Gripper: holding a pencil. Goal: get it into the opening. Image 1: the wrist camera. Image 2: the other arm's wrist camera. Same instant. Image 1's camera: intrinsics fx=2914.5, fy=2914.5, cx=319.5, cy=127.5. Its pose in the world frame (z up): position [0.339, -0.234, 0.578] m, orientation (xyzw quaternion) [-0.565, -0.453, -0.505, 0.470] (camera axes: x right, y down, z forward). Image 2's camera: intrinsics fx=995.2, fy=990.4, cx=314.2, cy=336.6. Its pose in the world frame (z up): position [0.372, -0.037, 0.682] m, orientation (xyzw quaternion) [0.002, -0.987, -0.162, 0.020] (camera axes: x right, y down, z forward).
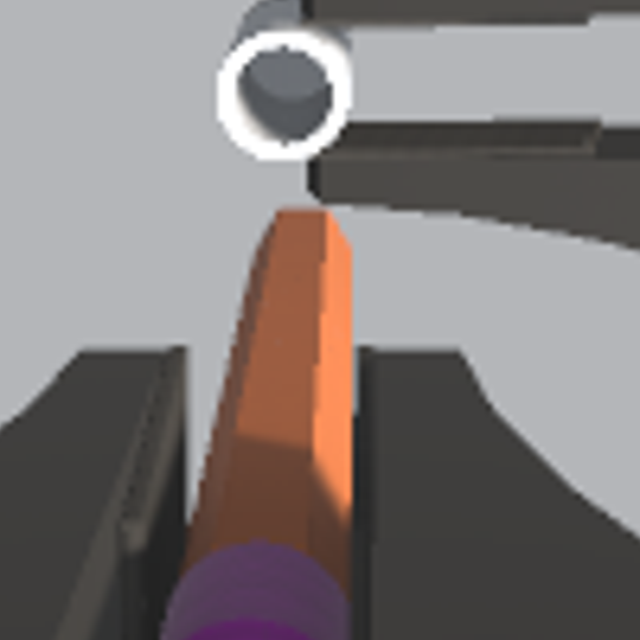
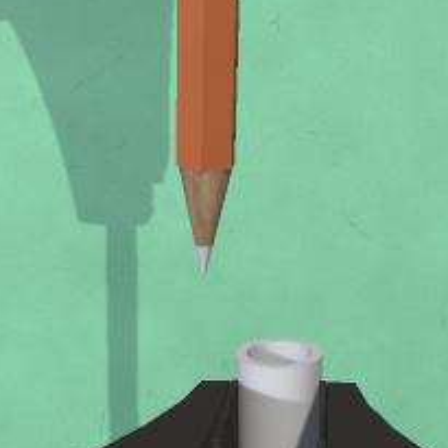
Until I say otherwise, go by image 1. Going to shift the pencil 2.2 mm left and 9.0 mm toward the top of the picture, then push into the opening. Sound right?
Not yet. Swing the pencil's tail end 3° toward the bottom of the picture, pivoting on its leading end. Then make that move, and push it straight in.
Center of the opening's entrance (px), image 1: [283, 95]
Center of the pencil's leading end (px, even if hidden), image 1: [306, 227]
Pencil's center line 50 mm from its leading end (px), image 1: [294, 334]
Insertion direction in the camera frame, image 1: [0.02, -0.15, 0.99]
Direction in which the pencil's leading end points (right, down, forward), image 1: [0.01, -0.10, 1.00]
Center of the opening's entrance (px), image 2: [279, 352]
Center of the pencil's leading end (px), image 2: [203, 270]
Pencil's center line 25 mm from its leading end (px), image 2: [207, 58]
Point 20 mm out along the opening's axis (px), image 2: [278, 197]
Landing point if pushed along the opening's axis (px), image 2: [206, 356]
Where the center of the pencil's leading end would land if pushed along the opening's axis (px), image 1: [309, 203]
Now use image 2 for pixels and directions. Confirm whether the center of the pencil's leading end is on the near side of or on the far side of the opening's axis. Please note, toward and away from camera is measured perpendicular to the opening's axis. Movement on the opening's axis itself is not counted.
Near side
